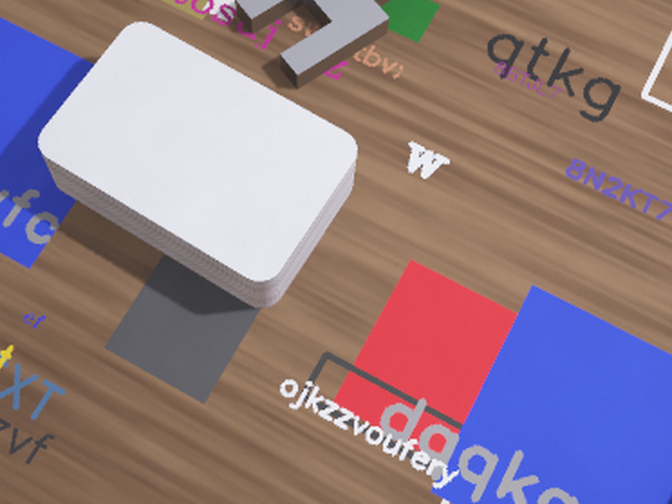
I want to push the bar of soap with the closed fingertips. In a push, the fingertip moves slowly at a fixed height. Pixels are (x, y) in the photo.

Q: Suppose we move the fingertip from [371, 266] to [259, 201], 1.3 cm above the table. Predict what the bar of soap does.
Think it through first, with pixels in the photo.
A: In the photo, it goes mostly left.
The center of mass is at [200, 162].
The push's line passes through the center of mass.
Pushing left, through the center of mass, slides it with almost no turn.
Answer: It slides along with almost no turn.
